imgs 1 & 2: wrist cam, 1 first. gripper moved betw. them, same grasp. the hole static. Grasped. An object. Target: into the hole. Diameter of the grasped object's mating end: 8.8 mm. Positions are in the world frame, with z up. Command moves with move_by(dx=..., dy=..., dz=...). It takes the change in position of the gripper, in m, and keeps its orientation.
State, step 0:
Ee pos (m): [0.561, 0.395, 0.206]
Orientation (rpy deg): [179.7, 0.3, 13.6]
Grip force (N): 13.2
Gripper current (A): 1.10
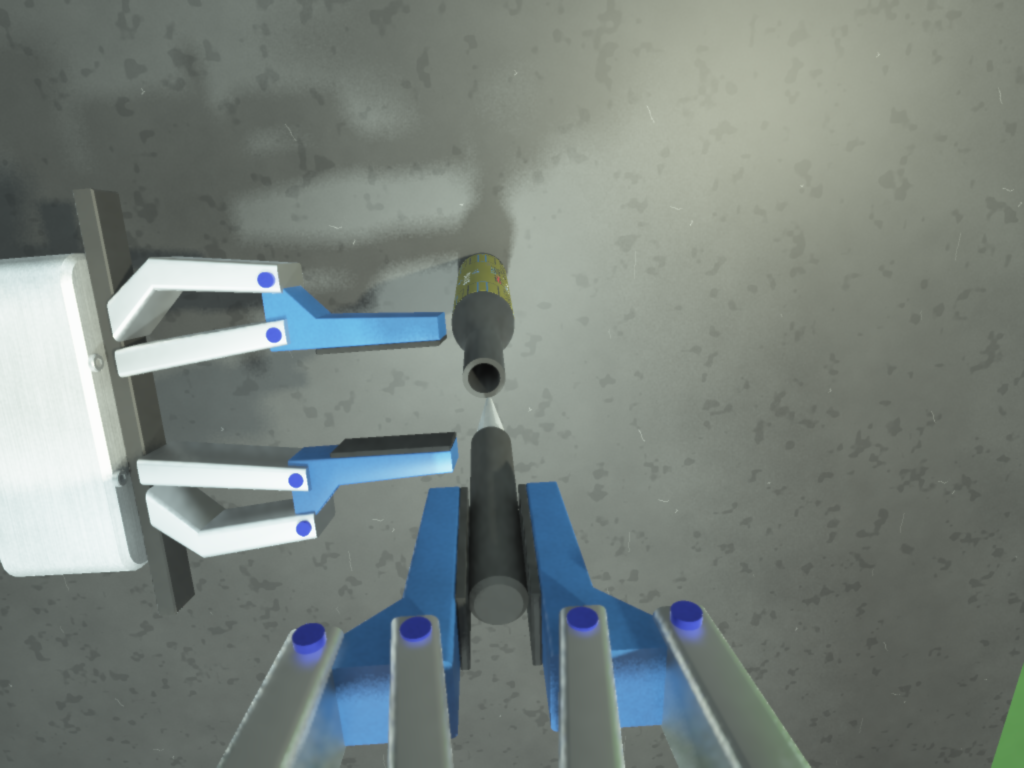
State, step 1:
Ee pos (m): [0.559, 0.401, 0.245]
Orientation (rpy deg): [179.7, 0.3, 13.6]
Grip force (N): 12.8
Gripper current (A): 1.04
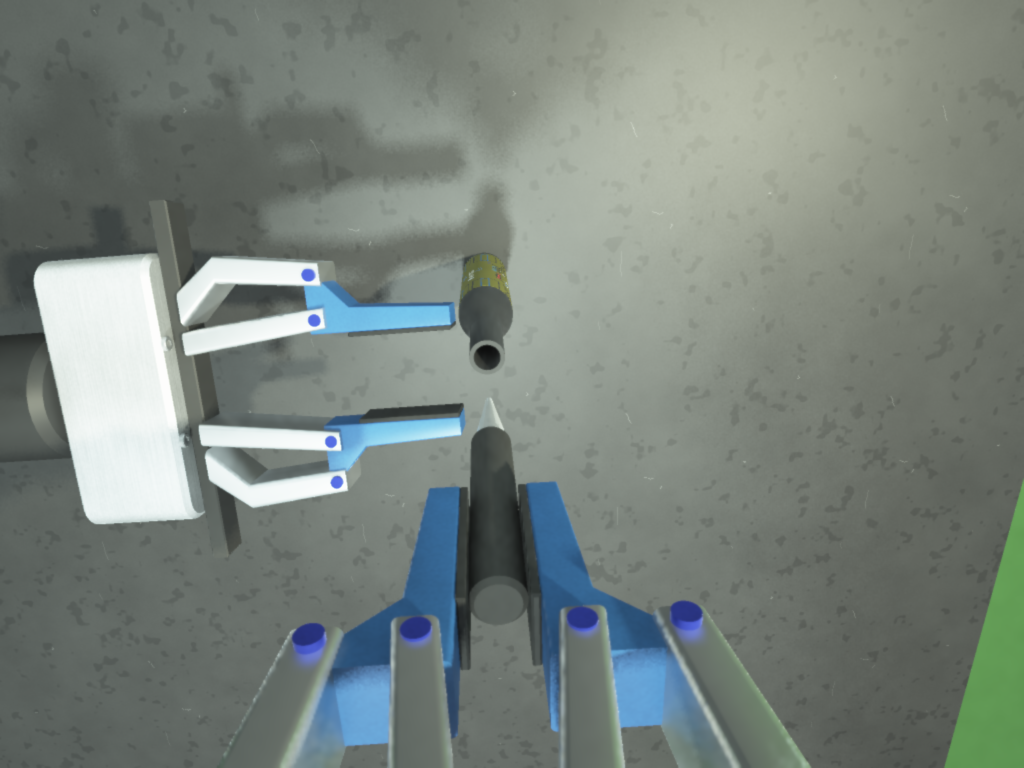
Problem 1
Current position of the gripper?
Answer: [0.559, 0.401, 0.245]
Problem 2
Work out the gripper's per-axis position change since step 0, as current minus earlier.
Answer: [-0.002, 0.006, 0.039]
